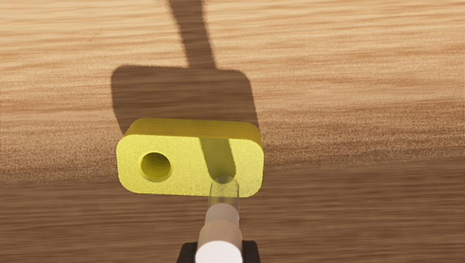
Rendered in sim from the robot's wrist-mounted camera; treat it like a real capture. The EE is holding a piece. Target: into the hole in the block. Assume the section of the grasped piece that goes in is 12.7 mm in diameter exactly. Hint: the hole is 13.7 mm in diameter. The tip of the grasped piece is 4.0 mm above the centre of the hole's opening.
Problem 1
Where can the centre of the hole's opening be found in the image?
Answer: (155, 167)
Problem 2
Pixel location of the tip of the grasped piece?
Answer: (224, 186)
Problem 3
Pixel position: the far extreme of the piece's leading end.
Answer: (221, 197)
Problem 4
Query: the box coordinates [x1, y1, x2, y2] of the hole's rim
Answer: [139, 153, 170, 180]
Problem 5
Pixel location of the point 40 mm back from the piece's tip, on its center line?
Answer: (219, 249)
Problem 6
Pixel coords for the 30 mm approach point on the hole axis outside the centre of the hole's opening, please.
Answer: (137, 205)
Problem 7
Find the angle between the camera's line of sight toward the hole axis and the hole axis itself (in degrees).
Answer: 31°
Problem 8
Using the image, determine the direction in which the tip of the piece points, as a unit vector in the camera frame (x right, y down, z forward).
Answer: [0.02, -0.40, 0.92]
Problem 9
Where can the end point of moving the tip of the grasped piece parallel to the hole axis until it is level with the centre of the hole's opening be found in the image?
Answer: (225, 181)
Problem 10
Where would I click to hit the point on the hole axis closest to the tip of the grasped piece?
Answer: (153, 171)
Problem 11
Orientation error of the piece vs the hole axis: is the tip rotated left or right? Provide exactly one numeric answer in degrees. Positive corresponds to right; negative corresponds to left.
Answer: 0
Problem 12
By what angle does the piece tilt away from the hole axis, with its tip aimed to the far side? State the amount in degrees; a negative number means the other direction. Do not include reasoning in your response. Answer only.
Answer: -1
